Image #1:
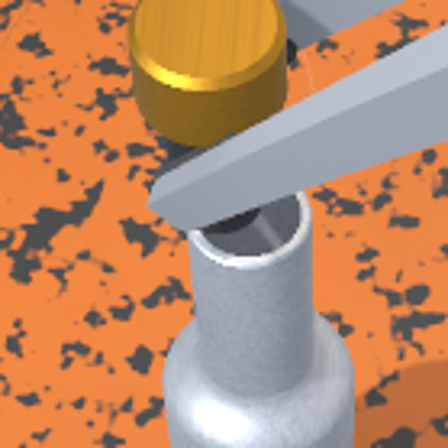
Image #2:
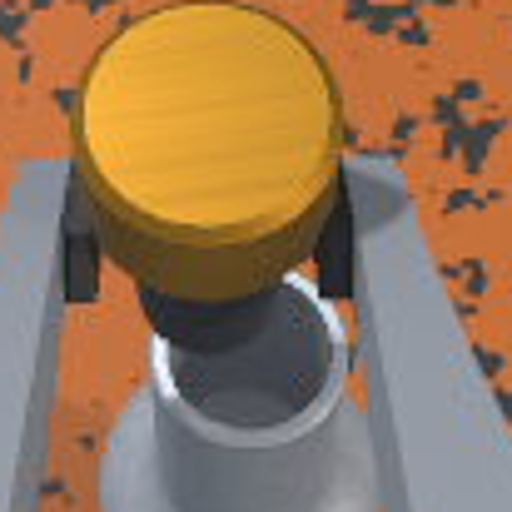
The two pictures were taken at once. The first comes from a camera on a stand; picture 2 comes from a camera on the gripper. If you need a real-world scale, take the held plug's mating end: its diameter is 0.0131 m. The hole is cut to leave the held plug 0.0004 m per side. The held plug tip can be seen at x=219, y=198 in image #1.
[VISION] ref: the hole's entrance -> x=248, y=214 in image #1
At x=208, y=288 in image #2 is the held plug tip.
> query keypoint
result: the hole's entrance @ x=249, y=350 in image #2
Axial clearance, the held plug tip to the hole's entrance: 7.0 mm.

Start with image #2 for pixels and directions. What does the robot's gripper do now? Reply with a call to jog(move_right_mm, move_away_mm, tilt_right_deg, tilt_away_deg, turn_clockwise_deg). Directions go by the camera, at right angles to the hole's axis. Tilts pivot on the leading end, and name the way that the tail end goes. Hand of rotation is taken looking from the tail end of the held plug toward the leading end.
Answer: jog(3.6, -2.7, 0, 0, 0)
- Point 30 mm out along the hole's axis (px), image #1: x=239, y=59
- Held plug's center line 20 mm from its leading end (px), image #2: x=207, y=187
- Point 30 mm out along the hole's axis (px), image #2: x=258, y=206
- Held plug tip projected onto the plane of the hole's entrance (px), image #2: x=207, y=318
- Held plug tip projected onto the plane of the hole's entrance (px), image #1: x=222, y=231
